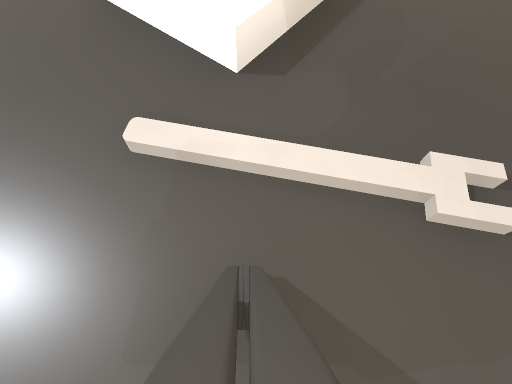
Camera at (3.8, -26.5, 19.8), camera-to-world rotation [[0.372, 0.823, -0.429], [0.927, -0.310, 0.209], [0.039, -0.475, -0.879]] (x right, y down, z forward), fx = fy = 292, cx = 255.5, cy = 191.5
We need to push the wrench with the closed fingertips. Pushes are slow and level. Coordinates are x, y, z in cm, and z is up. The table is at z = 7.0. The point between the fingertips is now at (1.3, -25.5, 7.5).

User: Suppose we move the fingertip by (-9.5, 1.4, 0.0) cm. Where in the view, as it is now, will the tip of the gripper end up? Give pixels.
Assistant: (207, 107)

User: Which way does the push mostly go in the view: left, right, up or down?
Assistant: up

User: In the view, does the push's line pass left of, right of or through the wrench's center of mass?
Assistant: Left of it

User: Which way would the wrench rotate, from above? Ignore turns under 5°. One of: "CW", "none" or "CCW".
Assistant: CW
